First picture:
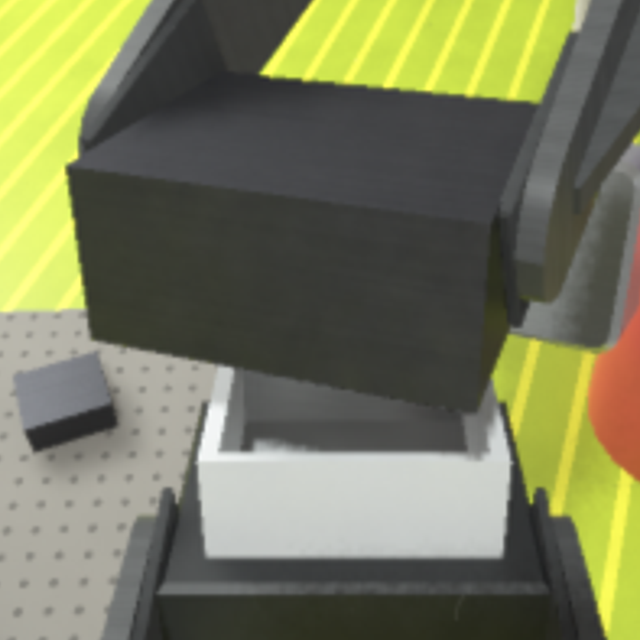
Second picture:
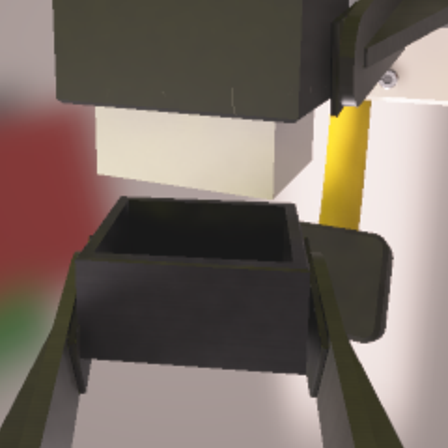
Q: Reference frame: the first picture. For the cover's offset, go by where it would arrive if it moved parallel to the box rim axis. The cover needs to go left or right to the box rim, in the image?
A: Right
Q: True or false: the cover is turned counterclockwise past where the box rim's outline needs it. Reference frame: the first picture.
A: False
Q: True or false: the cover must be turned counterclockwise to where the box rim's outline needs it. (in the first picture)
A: True
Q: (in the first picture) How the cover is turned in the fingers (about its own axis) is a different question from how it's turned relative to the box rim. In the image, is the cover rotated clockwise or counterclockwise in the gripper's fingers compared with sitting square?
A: counterclockwise
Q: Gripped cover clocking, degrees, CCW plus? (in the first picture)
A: +6°
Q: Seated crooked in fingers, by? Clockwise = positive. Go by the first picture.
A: -6°
